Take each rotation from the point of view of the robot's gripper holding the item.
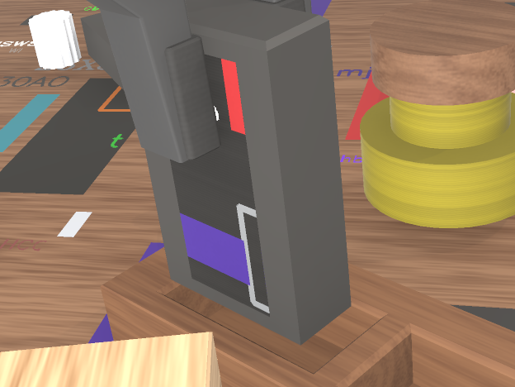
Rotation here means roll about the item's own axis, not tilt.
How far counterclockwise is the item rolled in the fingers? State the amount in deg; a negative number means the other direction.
5
